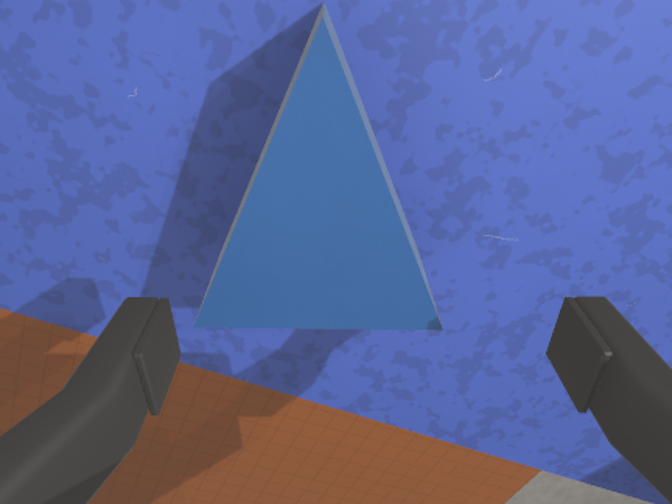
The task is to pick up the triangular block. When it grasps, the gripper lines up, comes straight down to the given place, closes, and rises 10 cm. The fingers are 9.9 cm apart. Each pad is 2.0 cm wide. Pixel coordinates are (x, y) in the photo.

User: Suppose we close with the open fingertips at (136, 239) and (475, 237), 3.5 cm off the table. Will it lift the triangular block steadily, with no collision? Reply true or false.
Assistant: true
